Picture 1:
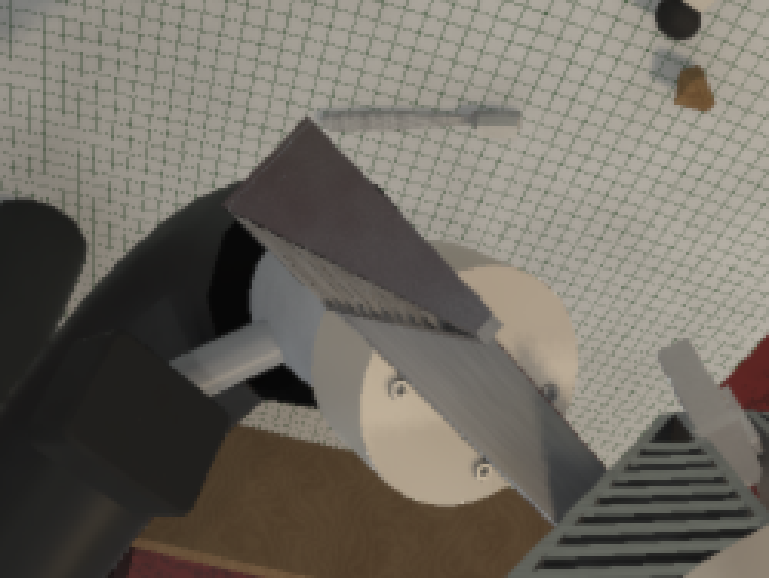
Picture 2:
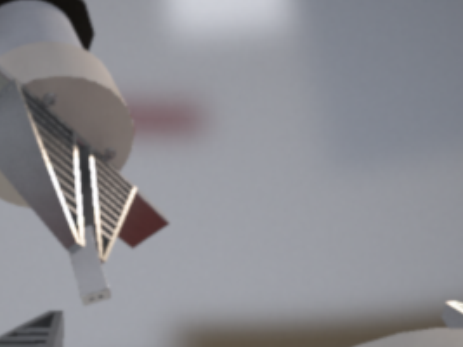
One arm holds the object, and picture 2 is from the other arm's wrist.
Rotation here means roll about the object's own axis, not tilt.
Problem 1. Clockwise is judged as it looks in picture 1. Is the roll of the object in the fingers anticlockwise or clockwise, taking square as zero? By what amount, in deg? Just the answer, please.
29° anticlockwise
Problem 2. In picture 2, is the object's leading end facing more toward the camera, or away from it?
Toward
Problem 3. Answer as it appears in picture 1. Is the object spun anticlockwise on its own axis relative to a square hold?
Yes
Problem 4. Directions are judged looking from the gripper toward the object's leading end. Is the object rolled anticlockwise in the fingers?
Yes
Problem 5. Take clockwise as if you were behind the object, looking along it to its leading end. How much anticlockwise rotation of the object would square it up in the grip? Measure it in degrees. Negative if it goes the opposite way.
-29
